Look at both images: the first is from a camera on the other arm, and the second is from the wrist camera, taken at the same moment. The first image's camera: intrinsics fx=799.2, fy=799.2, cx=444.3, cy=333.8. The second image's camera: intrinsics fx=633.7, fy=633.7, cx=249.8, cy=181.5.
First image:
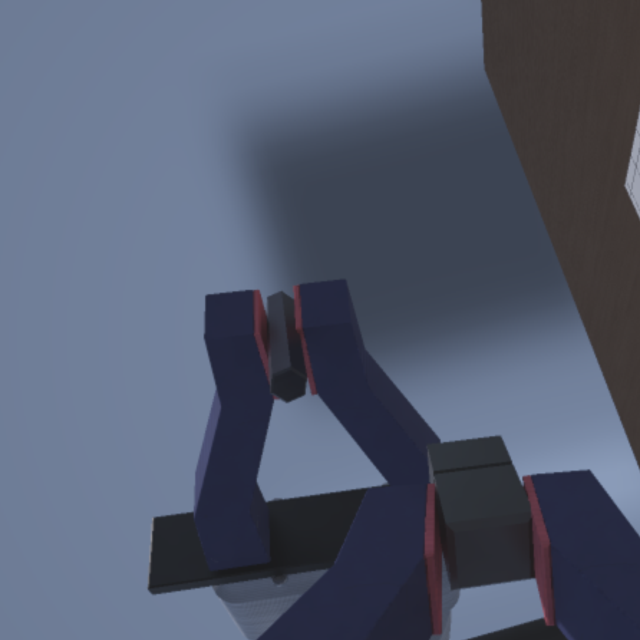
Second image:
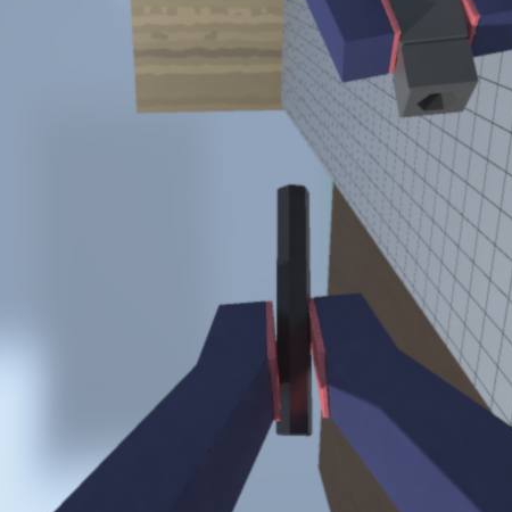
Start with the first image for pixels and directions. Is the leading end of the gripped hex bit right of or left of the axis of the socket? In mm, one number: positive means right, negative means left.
-27.3
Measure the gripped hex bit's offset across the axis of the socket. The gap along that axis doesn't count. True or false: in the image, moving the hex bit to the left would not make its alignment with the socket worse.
False
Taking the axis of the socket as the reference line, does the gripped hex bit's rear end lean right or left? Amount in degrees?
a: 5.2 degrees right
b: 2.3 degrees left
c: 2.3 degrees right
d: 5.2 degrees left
d
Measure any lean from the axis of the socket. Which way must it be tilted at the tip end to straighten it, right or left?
left
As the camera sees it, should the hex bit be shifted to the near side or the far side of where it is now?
the far side
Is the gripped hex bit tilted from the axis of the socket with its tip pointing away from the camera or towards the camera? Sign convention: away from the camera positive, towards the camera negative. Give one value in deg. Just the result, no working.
-0.3
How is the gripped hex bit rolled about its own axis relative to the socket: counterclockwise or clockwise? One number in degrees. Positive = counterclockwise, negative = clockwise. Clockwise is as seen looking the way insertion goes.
-16.7
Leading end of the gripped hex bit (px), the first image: [288, 385]
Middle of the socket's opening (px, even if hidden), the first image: [465, 468]
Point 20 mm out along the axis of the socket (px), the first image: [449, 415]
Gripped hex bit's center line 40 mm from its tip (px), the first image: [280, 313]
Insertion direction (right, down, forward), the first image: [0.13, 0.34, -0.93]
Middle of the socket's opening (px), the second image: [437, 101]
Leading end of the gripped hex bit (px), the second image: [293, 189]
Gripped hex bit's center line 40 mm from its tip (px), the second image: [294, 399]
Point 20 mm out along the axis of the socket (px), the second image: [458, 204]
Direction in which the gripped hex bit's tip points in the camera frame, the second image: [0.02, -0.93, 0.37]
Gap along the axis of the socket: 8.9 mm
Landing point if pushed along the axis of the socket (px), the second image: [289, 148]
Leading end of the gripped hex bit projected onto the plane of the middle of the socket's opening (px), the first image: [286, 409]
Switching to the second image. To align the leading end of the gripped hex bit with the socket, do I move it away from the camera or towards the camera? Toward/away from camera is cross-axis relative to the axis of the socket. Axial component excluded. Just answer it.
Towards
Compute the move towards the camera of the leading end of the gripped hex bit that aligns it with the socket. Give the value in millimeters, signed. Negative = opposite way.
10.4
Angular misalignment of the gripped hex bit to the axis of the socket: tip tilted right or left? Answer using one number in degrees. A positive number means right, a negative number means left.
5.1
